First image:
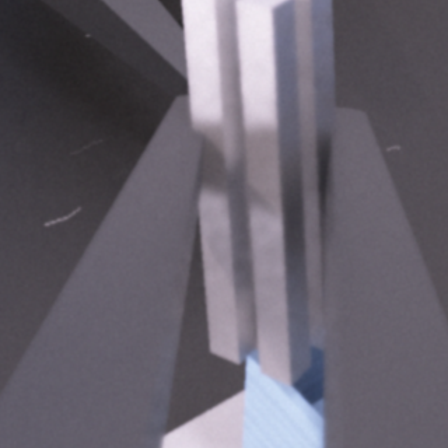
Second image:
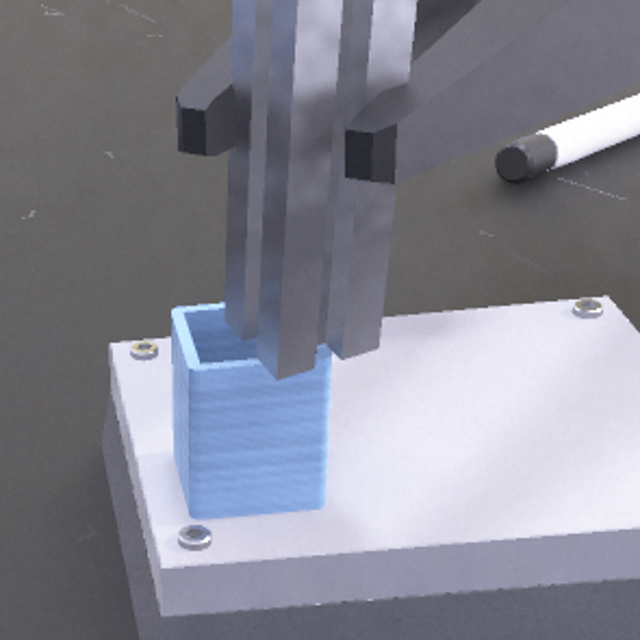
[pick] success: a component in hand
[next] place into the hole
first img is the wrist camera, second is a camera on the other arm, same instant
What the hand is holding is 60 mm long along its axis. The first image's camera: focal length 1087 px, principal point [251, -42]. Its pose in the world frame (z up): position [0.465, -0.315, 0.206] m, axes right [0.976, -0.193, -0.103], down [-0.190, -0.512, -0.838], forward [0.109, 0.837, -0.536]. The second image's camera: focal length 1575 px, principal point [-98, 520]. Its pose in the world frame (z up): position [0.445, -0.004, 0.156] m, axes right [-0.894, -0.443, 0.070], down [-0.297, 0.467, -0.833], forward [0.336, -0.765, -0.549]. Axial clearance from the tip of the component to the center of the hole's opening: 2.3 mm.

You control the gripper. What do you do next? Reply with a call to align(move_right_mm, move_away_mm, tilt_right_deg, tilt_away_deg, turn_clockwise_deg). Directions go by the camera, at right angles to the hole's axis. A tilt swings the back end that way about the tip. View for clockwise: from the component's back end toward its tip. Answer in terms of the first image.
align(8.6, -0.9, 6, -7, 18)
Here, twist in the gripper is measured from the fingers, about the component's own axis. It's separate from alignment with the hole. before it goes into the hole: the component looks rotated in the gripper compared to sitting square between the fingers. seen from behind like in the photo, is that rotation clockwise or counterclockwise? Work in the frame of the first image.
clockwise
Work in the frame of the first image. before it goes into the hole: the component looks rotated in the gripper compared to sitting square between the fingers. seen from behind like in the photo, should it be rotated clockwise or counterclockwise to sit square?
counterclockwise
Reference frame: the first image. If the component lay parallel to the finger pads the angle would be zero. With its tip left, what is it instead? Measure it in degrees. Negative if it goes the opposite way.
-7
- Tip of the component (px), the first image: [277, 341]
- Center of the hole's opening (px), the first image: [330, 362]
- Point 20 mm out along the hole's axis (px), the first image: [340, 263]
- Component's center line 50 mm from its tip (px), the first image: [260, 48]
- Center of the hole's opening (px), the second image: [249, 331]
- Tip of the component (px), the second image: [299, 334]
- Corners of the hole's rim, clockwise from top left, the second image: [183, 312], [295, 301], [319, 352], [200, 363]
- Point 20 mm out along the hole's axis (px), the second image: [250, 197]
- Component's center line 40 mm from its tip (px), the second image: [318, 62]
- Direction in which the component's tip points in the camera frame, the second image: [0.12, 0.73, 0.68]
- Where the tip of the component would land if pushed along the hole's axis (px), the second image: [299, 349]
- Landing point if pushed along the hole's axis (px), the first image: [276, 351]
